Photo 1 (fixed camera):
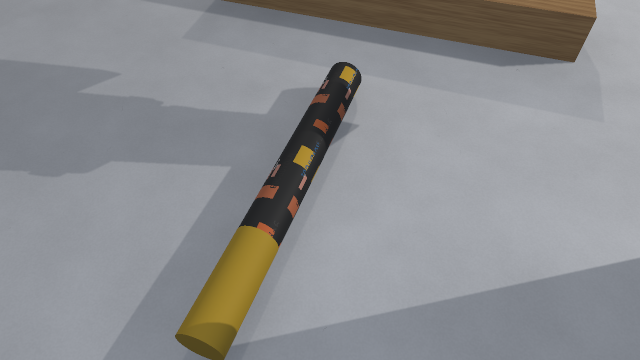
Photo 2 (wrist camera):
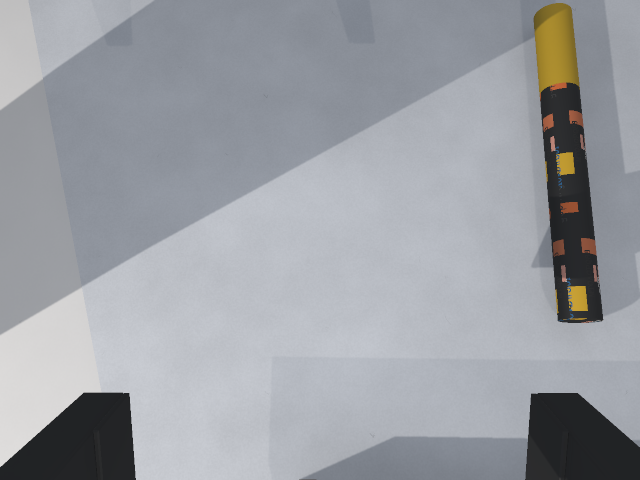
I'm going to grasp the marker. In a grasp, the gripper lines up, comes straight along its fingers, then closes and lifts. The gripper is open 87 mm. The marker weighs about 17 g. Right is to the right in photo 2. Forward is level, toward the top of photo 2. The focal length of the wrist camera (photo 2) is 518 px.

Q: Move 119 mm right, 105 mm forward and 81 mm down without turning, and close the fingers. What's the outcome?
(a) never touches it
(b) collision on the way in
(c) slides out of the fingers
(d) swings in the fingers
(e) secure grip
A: e

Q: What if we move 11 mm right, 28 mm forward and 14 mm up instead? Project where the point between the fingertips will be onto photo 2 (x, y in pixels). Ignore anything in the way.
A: (383, 300)

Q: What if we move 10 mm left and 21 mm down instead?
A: (291, 429)
